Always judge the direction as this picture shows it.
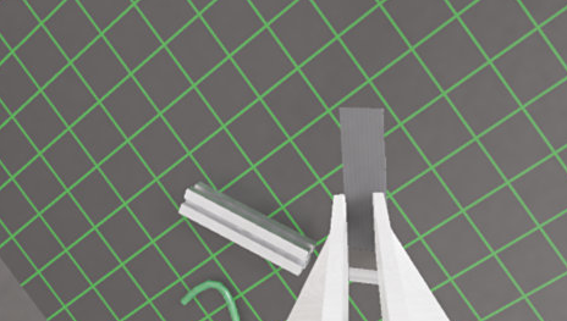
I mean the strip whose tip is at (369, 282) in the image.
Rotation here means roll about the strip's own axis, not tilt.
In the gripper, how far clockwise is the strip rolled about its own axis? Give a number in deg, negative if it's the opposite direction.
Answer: +22
